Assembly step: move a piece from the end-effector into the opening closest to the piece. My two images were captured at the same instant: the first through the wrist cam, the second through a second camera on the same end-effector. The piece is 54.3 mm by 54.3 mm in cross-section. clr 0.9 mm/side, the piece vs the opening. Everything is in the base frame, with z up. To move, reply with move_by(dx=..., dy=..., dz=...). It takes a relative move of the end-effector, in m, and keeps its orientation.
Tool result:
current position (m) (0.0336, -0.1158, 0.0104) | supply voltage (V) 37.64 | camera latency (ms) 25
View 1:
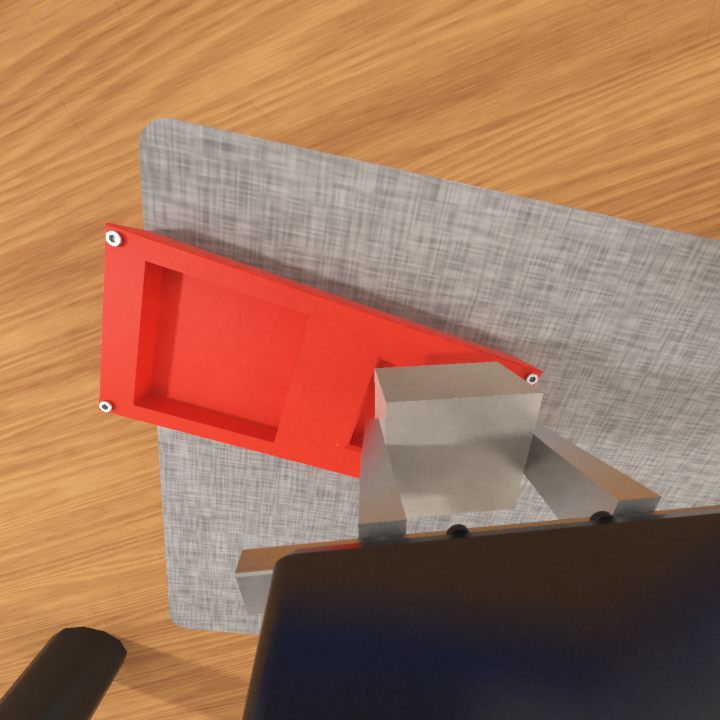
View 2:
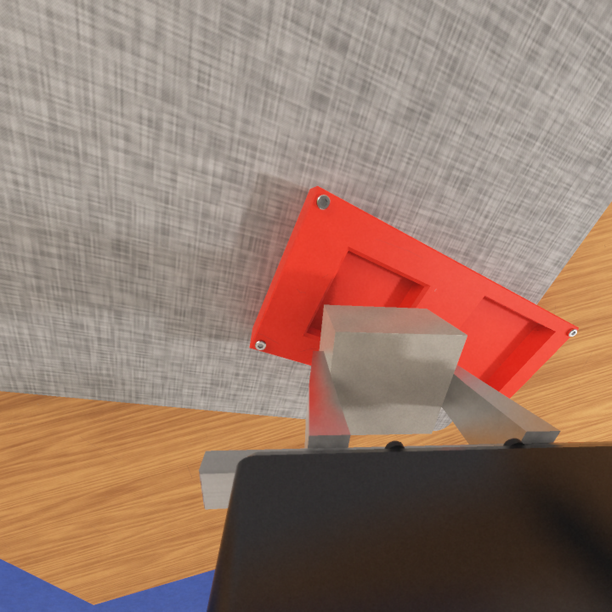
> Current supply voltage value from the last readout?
37.64 V
